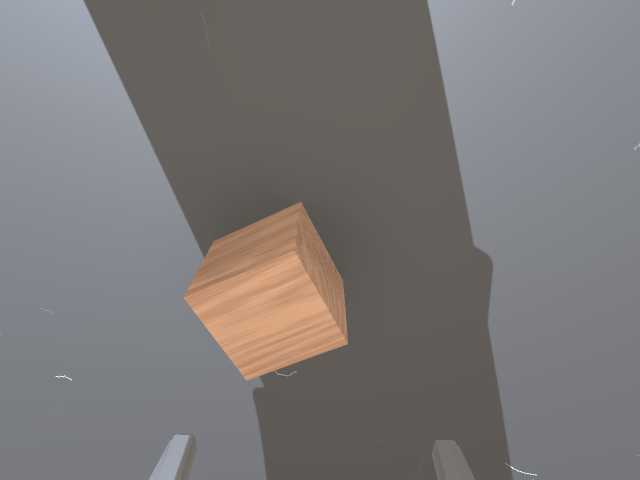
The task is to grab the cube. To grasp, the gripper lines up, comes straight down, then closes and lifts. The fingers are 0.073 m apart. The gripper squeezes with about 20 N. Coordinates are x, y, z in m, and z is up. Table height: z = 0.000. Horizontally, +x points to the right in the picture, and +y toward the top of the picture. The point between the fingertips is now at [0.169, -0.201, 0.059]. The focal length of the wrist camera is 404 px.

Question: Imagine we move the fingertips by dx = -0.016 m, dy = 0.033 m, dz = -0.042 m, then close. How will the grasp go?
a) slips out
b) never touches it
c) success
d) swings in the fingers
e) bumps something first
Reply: c
